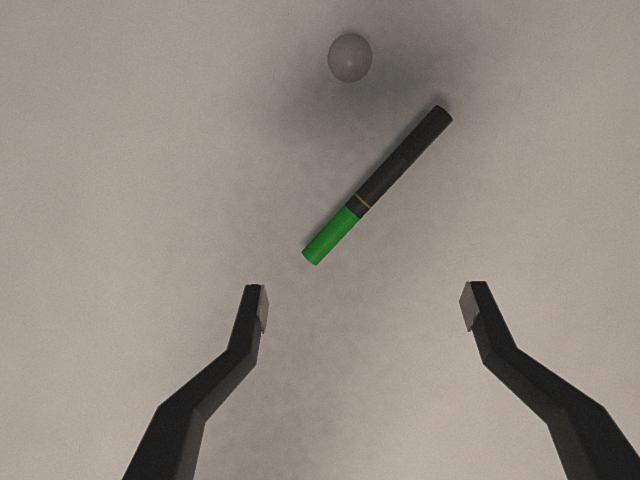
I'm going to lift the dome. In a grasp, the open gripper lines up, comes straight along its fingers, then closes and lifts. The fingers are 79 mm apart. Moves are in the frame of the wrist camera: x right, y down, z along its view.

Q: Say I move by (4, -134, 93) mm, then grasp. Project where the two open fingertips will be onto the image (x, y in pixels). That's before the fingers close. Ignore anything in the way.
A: (292, 74) and (411, 68)

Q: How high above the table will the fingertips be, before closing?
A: 11 mm

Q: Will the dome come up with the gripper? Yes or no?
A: No
